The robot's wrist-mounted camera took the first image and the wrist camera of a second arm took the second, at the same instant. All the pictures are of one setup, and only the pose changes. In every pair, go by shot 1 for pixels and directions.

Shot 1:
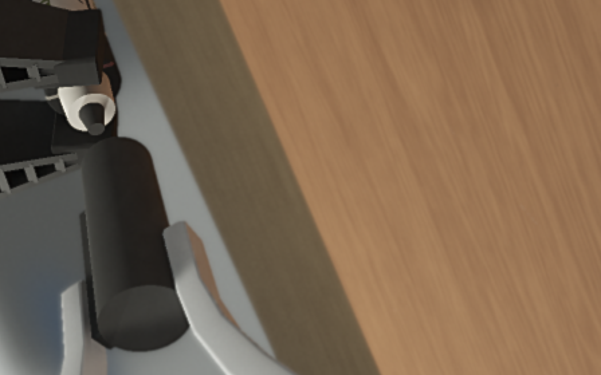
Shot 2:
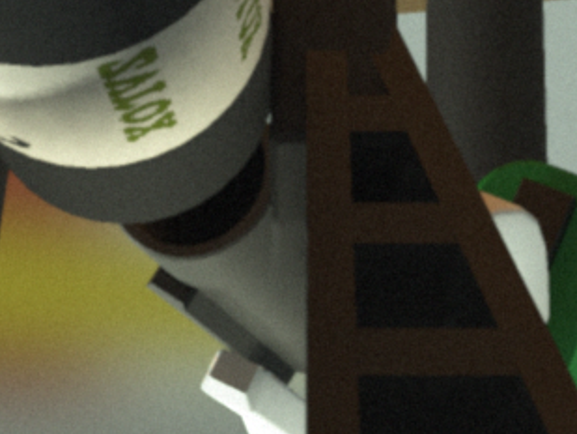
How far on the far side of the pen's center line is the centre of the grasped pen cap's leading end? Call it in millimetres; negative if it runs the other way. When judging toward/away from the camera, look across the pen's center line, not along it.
-1.9
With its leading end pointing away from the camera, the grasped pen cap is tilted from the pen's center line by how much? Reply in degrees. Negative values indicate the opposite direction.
15

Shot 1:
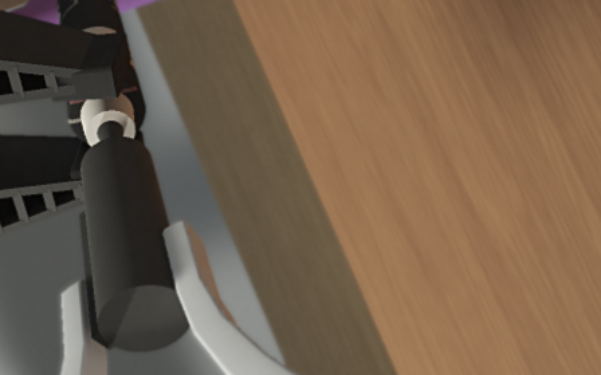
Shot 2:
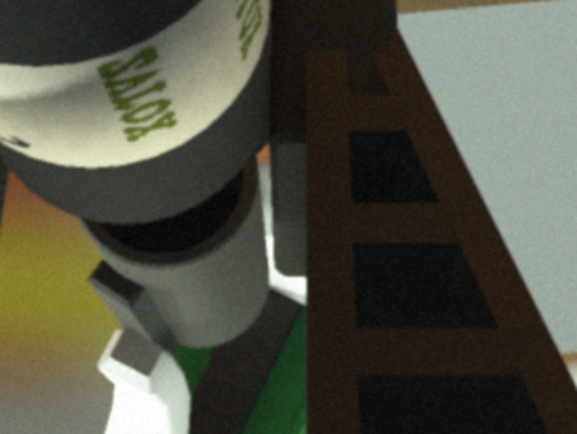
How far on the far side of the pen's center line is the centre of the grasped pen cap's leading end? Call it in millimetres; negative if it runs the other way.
0.0
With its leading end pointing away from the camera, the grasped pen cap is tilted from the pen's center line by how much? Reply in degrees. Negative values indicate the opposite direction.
0
